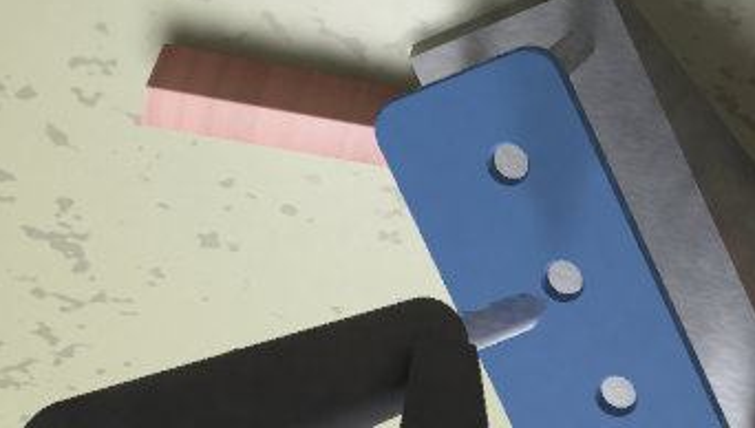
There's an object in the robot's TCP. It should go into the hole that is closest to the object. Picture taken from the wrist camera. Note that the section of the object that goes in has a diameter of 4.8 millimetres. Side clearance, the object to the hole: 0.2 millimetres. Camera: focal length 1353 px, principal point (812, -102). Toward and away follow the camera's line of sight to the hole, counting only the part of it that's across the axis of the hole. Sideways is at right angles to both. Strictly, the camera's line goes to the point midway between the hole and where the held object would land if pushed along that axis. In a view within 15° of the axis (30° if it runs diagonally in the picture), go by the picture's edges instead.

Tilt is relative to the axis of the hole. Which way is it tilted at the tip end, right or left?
right
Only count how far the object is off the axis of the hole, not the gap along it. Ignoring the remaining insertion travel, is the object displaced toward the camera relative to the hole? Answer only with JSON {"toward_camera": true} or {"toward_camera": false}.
{"toward_camera": false}
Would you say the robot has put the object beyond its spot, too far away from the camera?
Yes
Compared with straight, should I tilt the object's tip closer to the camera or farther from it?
Closer to the camera.
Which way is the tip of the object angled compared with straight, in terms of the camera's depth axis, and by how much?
Away from the camera, 11°
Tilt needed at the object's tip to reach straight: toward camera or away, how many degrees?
Toward, 11°
